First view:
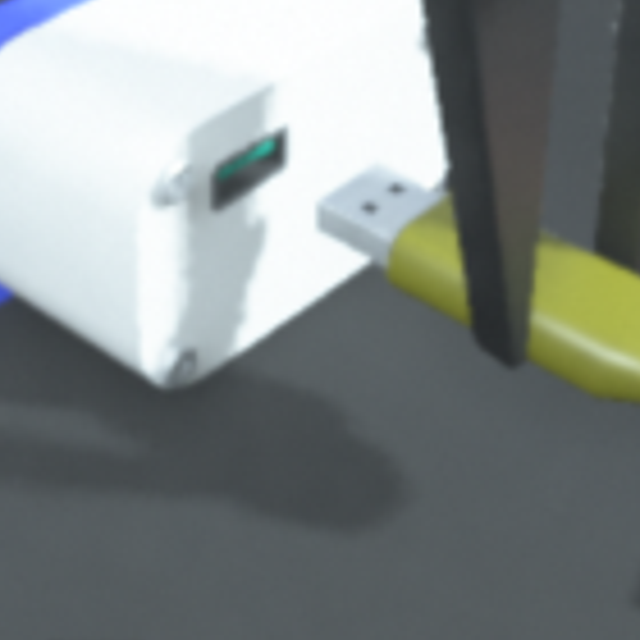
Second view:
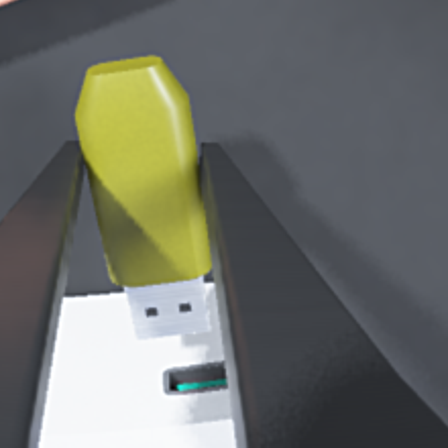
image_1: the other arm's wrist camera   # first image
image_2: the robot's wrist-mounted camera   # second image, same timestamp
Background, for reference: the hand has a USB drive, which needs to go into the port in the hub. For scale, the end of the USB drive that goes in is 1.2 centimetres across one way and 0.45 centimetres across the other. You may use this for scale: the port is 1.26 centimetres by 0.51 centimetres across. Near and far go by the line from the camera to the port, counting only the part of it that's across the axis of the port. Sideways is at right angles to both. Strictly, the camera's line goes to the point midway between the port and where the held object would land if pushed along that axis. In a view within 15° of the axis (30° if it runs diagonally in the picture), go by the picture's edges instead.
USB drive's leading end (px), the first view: (344, 194)
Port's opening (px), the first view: (251, 167)
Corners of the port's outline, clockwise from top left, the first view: (216, 171), (284, 130), (284, 164), (216, 206)
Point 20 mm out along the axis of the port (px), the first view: (376, 232)
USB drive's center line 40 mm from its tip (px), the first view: (632, 344)
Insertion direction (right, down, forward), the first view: [-0.72, -0.29, 0.63]
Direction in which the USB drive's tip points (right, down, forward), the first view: [-0.74, -0.32, 0.60]
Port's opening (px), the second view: (205, 377)
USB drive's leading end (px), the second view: (173, 328)
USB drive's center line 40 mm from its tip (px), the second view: (131, 106)
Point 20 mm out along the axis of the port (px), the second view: (194, 289)
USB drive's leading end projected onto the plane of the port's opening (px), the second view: (181, 378)
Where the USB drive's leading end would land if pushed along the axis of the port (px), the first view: (273, 158)
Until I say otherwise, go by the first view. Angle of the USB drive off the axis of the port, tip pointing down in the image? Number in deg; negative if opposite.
-1
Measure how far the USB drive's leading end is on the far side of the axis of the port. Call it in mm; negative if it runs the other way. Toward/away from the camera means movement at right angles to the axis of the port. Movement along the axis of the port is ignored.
+4
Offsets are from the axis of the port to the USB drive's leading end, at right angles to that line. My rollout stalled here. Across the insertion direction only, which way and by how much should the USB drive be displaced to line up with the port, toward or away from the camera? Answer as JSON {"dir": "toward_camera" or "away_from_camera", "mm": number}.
{"dir": "toward_camera", "mm": 4}
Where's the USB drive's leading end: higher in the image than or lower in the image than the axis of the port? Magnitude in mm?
Higher, 2 mm
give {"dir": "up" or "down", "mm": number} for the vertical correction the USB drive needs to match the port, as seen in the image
{"dir": "down", "mm": 2}
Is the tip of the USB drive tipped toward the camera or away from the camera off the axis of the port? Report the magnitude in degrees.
Toward, 3°
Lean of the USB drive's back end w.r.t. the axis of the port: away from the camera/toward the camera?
Away
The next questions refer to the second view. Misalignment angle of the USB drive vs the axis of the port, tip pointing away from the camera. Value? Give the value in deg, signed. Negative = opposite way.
-2
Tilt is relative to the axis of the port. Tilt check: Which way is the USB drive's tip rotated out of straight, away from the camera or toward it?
The tip is rotated 2° toward the camera.
